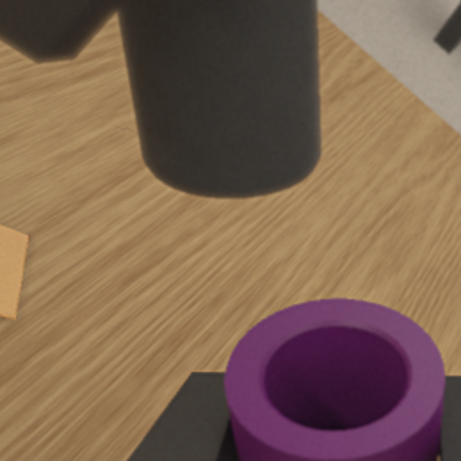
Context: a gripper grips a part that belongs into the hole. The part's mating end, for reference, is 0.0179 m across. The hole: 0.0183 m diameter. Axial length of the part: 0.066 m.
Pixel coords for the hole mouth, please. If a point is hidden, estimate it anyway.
(336, 372)
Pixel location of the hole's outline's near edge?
(343, 427)
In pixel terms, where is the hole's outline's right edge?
(407, 366)
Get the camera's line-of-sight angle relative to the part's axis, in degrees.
63.6
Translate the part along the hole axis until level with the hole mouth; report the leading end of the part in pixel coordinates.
(263, 356)
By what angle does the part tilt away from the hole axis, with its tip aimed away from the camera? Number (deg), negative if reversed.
-7.3
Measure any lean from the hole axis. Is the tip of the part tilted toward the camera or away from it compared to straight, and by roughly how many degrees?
Toward the camera, 7.3°
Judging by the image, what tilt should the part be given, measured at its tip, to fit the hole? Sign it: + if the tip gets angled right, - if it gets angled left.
2.3°
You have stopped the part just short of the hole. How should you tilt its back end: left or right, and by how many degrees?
Left, 2.3°
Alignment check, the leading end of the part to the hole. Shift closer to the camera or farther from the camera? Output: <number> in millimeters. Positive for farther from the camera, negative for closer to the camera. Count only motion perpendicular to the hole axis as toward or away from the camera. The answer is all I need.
-4.0
